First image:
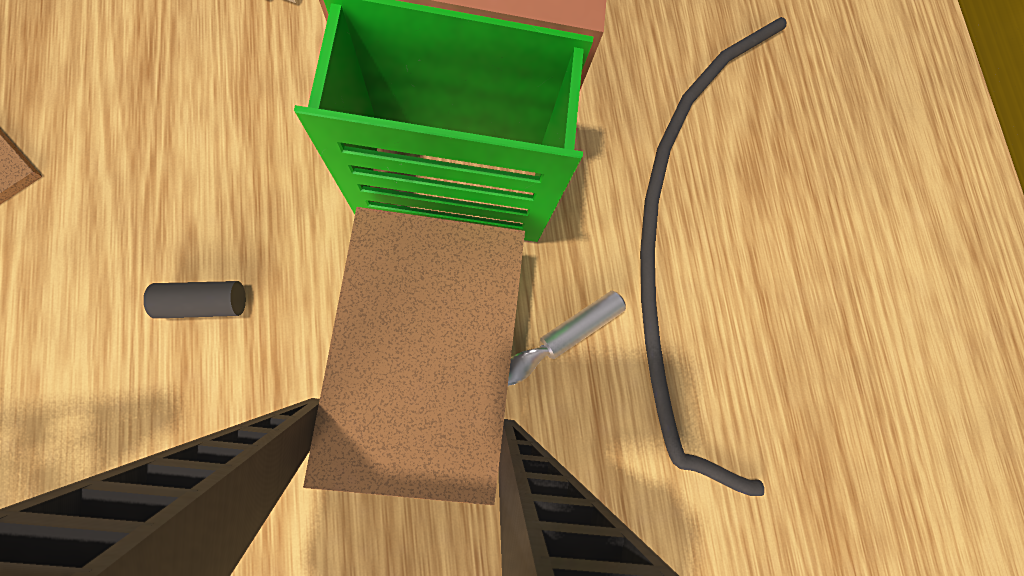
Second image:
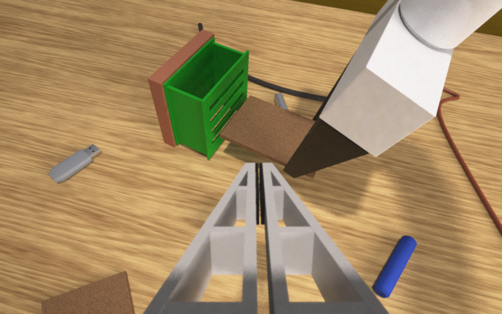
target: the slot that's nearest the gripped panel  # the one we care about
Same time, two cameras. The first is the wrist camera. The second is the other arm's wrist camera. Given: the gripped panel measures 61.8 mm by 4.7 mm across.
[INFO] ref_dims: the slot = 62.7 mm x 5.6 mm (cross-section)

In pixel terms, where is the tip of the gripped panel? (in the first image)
[442, 220]
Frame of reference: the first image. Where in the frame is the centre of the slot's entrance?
[445, 200]
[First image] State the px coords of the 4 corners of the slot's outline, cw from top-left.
[359, 184], [528, 210], [526, 215], [361, 190]
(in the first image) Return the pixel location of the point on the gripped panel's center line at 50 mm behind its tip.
[422, 355]
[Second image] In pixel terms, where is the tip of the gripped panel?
[235, 115]
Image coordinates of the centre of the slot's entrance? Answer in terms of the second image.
[228, 112]
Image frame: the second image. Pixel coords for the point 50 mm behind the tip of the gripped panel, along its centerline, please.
[280, 134]
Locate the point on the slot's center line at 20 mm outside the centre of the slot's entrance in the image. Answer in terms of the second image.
[245, 119]
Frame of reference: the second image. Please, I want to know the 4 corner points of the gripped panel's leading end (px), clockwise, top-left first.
[250, 94], [249, 98], [219, 137], [219, 134]
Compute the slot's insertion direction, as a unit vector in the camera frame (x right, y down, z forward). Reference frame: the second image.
[-0.88, -0.40, 0.24]
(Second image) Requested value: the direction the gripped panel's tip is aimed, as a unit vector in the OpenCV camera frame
[-0.89, -0.40, 0.24]
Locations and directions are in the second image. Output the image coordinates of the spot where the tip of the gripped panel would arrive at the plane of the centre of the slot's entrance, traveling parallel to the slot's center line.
[228, 112]
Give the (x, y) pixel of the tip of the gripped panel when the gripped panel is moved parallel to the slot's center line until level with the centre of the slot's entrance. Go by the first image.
[445, 200]
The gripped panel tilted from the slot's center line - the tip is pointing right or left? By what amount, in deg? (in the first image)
0°
